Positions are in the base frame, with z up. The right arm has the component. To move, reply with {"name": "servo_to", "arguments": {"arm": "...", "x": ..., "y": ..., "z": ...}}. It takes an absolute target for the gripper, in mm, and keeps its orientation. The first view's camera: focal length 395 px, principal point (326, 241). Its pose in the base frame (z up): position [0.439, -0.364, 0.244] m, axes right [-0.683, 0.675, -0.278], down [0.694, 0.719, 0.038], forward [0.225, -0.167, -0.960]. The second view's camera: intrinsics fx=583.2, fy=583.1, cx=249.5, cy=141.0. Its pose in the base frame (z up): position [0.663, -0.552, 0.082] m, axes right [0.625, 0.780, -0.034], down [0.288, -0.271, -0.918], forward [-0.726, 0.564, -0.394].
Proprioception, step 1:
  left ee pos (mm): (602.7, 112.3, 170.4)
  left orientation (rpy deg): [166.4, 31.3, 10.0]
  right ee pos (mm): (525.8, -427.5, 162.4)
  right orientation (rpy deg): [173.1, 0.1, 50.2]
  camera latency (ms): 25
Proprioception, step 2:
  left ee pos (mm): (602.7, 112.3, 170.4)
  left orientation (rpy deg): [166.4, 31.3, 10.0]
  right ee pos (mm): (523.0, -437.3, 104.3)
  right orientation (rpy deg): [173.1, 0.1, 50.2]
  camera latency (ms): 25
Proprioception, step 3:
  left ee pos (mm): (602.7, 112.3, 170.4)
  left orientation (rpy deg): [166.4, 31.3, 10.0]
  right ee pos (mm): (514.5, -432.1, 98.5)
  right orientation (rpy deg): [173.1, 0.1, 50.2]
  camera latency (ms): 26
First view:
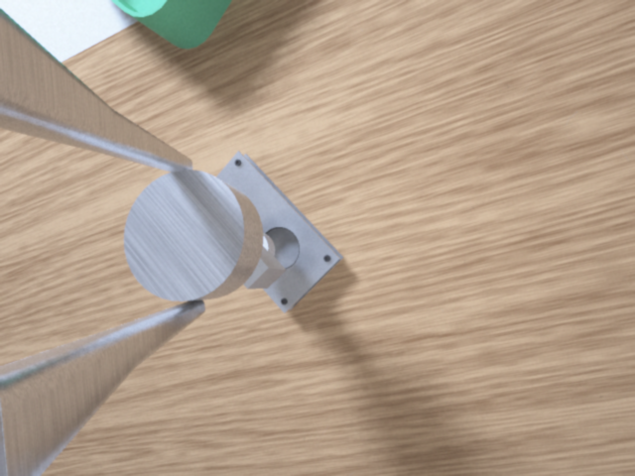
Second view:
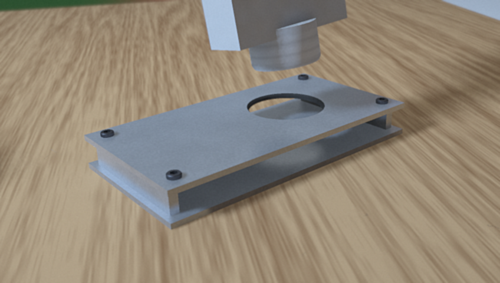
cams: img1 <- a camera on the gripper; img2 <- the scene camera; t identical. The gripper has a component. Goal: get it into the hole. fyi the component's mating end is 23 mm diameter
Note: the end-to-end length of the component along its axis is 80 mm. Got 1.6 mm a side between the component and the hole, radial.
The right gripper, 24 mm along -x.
{"name": "servo_to", "arguments": {"arm": "right", "x": 490.5, "y": -432.1, "z": 98.5}}

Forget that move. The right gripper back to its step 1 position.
{"name": "servo_to", "arguments": {"arm": "right", "x": 525.8, "y": -427.5, "z": 162.4}}

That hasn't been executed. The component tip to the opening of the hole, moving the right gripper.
{"name": "servo_to", "arguments": {"arm": "right", "x": 509.1, "y": -427.9, "z": 81.1}}
